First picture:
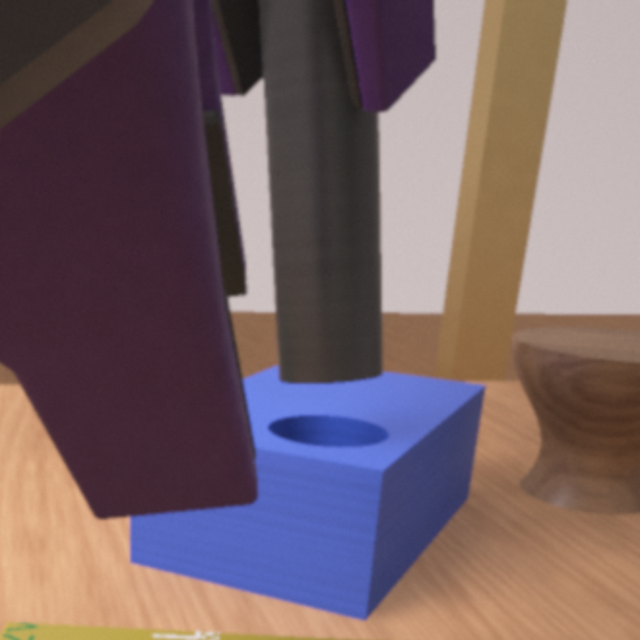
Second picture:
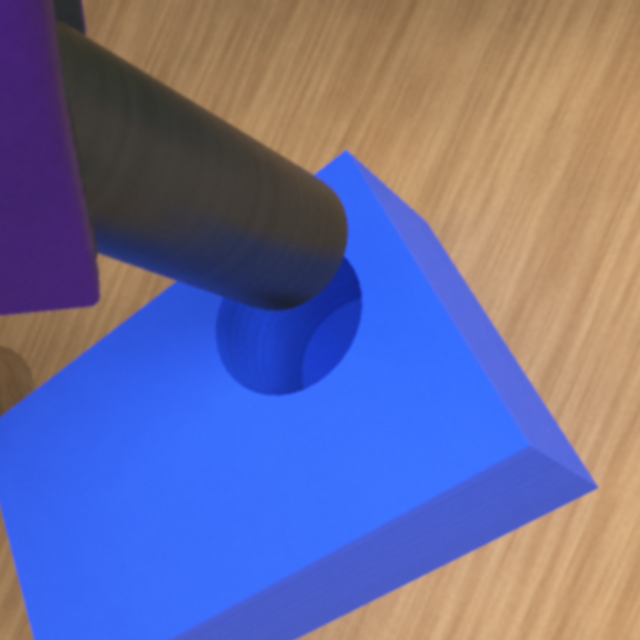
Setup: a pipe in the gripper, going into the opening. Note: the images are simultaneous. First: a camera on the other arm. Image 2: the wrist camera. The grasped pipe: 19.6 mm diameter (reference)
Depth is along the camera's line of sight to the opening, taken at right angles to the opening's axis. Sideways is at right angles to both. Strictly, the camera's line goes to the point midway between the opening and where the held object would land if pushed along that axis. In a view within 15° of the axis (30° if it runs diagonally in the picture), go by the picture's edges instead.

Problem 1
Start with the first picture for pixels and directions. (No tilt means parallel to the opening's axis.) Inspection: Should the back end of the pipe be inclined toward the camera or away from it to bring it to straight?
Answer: The back end should be inclined 4.5° toward the camera.

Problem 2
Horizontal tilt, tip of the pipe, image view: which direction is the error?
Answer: Right

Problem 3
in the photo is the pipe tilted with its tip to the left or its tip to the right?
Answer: right

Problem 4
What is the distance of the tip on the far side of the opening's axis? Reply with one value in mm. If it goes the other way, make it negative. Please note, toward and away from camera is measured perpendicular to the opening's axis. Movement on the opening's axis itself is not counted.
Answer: -8.7

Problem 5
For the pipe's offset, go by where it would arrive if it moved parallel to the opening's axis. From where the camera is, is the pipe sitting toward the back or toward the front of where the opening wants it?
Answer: front
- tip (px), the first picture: (330,376)
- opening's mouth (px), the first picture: (328,430)
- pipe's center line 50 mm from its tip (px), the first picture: (320,81)
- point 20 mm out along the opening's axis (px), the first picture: (337,329)
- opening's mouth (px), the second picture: (284,316)
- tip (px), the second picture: (280,241)
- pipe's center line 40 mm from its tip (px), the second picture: (103,158)
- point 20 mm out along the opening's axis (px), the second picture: (210,273)
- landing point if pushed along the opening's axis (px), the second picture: (324,271)
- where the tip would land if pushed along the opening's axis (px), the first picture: (324,441)
